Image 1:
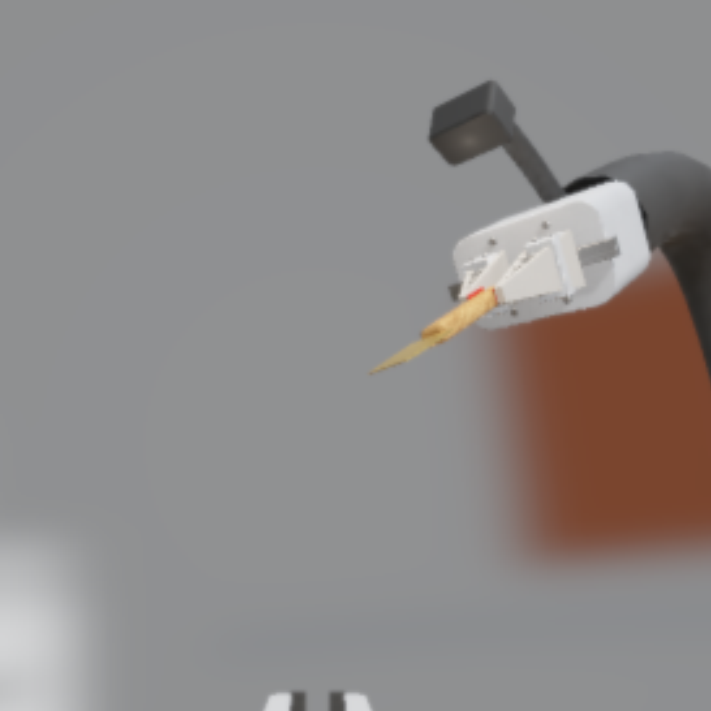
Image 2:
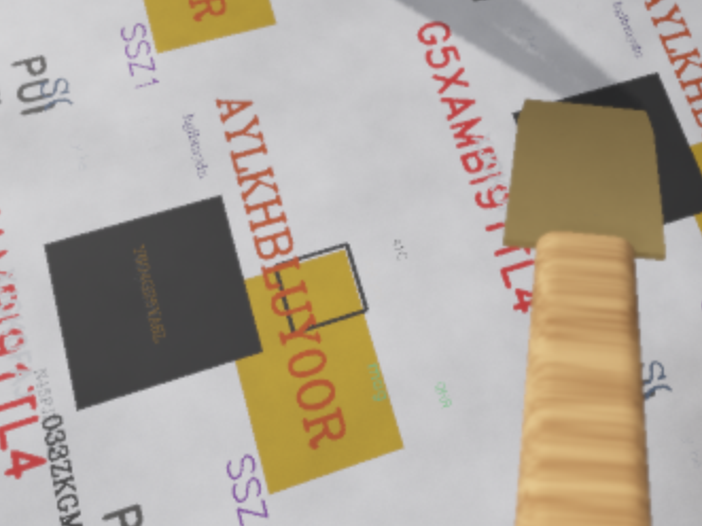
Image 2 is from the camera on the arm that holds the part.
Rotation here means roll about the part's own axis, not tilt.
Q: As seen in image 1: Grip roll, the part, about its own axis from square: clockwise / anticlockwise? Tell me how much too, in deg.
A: anticlockwise, 6°

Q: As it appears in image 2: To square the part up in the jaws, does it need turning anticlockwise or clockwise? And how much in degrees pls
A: anticlockwise, 6°

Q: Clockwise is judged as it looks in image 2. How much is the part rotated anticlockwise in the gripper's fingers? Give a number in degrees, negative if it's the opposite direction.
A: -6

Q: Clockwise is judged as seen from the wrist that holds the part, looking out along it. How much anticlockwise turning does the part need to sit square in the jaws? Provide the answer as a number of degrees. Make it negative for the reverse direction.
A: 6
